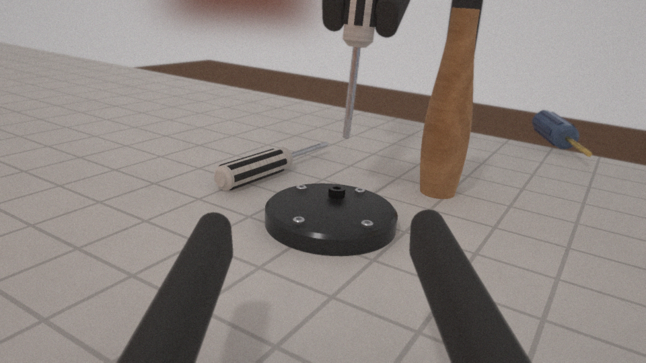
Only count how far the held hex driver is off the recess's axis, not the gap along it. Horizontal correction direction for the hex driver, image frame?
left

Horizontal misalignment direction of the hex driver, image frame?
right

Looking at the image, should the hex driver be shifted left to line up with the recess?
Yes

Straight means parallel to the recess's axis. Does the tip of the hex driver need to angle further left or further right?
Further right

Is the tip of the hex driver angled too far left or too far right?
Too far left

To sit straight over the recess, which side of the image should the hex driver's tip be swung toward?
Right
